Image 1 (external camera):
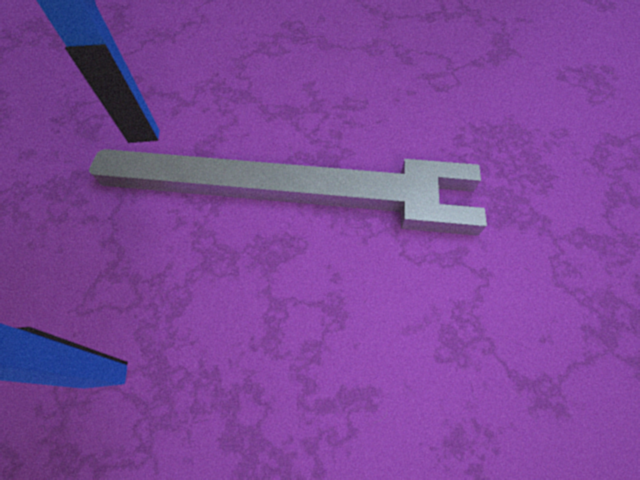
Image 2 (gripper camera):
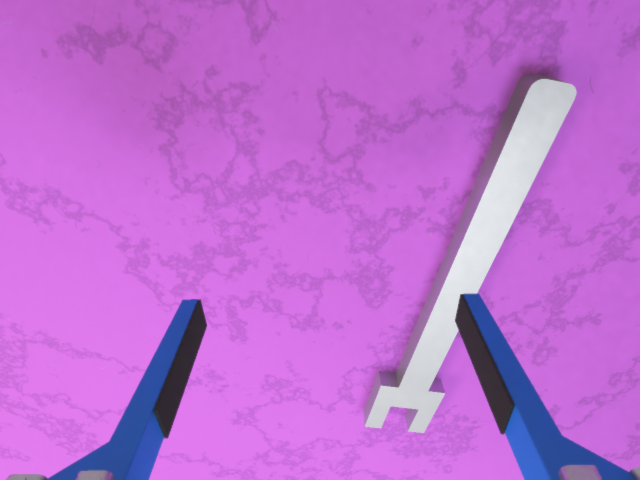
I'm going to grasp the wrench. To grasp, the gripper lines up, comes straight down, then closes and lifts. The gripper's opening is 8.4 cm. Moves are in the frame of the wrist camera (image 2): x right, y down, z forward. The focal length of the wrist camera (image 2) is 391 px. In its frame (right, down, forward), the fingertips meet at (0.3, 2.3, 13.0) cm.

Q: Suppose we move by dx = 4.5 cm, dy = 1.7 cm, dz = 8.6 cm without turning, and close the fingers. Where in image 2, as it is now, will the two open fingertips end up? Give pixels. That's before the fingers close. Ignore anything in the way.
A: (330, 314) and (483, 311)

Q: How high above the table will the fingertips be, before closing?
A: 0.5 cm

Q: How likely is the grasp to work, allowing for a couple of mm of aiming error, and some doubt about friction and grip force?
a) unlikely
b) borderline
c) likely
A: c

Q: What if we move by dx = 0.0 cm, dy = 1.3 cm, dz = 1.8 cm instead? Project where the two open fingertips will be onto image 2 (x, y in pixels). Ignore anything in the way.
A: (218, 337) and (440, 332)
